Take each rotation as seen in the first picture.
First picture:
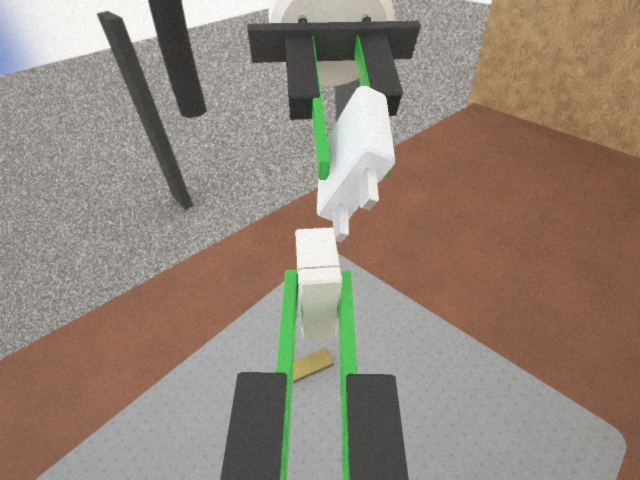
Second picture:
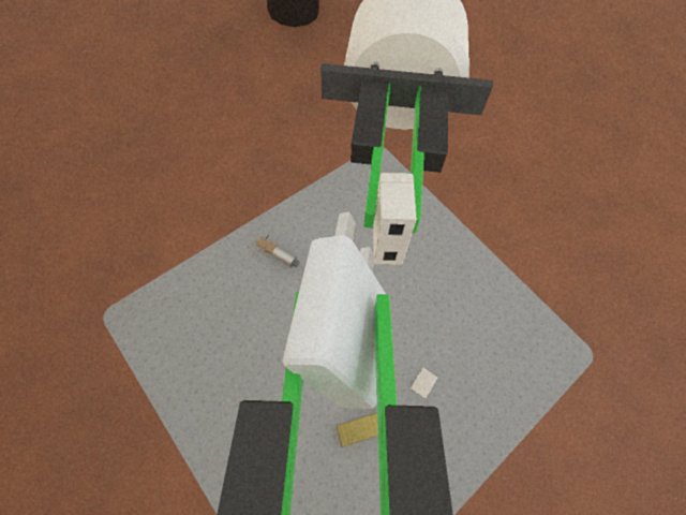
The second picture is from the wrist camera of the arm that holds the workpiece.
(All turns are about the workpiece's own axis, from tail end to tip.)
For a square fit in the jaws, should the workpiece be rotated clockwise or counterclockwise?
counterclockwise
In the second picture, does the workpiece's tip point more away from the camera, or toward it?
away
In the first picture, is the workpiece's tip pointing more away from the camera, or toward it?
toward
